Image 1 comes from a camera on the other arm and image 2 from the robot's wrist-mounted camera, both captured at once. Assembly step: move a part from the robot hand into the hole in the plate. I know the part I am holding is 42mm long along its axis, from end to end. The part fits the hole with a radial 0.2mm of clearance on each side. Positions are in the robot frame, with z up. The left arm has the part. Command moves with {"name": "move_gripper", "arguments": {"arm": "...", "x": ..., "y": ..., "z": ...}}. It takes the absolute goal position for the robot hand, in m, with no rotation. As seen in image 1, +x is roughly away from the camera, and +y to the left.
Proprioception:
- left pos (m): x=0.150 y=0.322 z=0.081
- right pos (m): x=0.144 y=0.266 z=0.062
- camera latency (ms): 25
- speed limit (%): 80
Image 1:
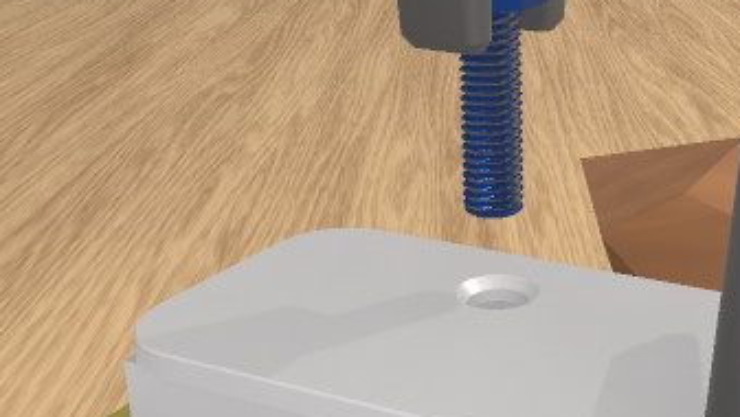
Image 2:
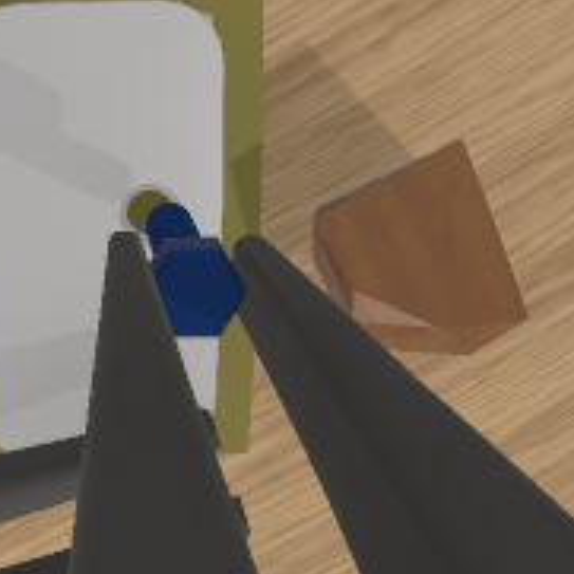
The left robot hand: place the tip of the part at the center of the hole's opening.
{"name": "move_gripper", "arguments": {"arm": "left", "x": 0.147, "y": 0.321, "z": 0.067}}
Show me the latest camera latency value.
25 ms
